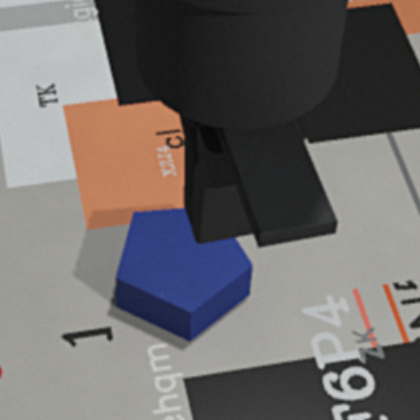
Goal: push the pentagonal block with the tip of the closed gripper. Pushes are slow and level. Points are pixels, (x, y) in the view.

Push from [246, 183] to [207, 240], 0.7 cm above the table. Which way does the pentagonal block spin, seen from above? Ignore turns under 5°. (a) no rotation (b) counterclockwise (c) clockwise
a
